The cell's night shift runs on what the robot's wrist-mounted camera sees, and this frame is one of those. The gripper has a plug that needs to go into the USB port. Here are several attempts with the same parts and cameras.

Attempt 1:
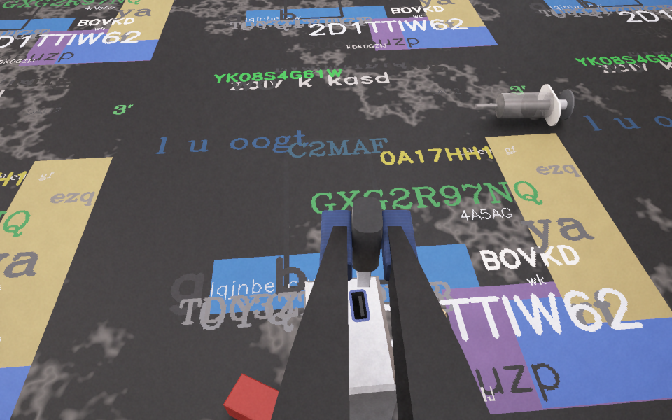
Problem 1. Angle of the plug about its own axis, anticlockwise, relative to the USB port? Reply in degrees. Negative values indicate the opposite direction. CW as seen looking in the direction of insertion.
-6
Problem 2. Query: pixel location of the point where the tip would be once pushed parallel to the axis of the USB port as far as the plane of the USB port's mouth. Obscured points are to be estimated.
(360, 311)
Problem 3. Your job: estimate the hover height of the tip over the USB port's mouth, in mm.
27.9 mm

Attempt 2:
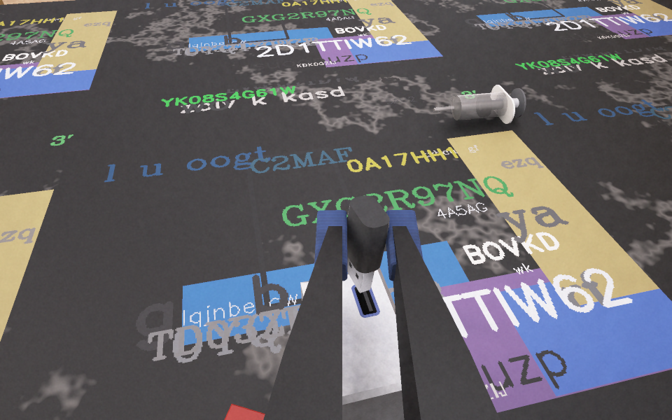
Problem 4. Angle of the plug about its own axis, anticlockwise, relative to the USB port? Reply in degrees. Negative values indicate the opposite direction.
10
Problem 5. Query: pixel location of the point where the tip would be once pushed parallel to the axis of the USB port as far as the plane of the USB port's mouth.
(356, 297)
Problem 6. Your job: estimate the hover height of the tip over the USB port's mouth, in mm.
11.2 mm

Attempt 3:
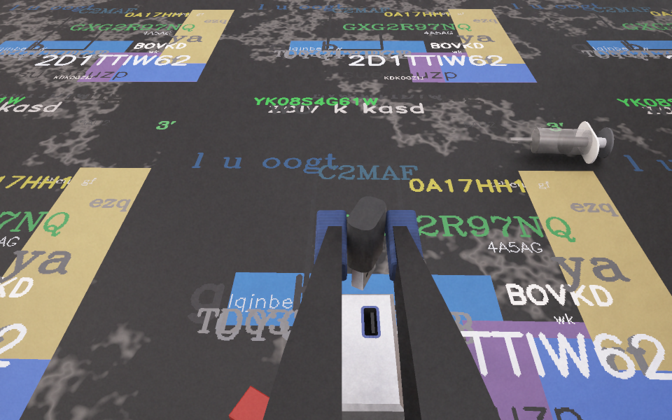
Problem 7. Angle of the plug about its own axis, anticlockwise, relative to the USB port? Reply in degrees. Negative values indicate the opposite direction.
-26
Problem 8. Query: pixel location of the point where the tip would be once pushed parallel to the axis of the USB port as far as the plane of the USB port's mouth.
(361, 320)
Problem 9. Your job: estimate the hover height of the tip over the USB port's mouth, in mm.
29.5 mm

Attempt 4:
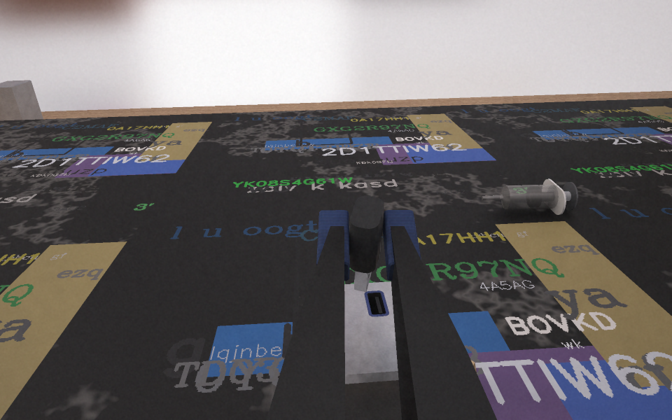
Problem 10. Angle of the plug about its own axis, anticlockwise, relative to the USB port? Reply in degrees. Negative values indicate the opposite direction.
-20
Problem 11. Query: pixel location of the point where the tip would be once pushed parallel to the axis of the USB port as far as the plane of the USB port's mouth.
(363, 306)
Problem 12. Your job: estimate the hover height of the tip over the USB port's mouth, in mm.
12.8 mm

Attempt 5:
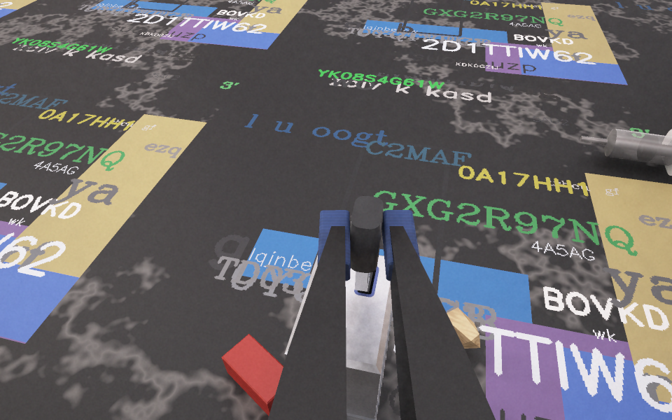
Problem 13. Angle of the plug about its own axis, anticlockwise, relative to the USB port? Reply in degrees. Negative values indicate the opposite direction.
2
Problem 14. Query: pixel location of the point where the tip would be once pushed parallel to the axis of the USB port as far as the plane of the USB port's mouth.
(362, 291)
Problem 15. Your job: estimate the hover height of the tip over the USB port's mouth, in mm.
8.2 mm

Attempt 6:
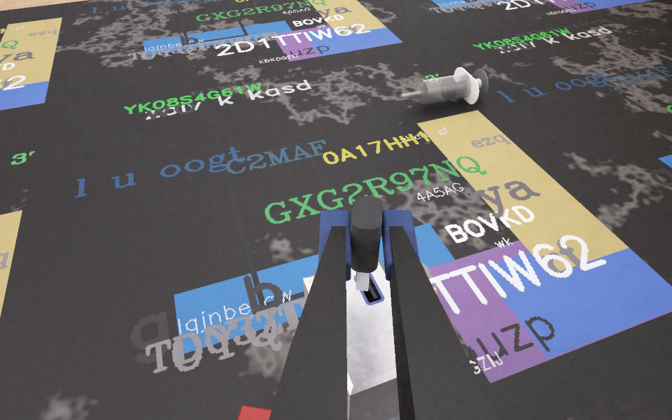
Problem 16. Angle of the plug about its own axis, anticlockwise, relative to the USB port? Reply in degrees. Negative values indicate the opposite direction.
-29
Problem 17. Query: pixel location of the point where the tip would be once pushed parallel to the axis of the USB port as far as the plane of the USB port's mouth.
(362, 295)
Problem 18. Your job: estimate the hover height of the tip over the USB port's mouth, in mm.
11.6 mm

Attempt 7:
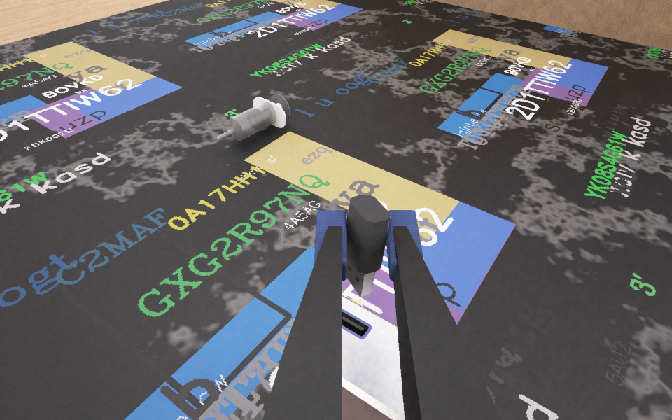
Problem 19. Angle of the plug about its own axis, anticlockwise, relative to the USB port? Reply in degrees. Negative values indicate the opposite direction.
-30
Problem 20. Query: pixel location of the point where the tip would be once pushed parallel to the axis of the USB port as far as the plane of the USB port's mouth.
(354, 320)
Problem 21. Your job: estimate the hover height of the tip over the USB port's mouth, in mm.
21.6 mm

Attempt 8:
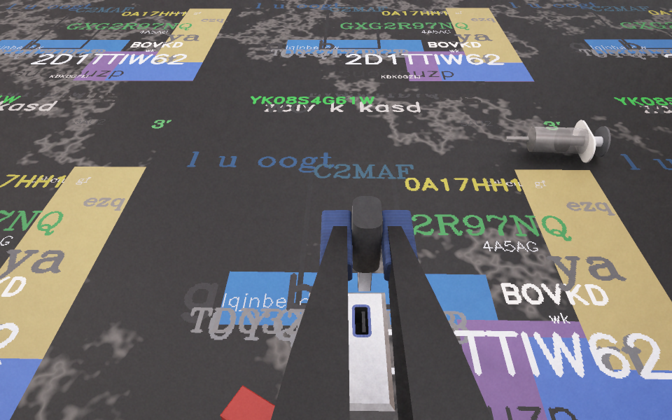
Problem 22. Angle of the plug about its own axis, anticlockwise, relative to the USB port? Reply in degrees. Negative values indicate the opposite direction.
0
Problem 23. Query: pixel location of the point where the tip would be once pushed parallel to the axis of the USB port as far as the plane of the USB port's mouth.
(361, 320)
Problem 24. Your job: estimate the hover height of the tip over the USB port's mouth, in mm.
27.9 mm
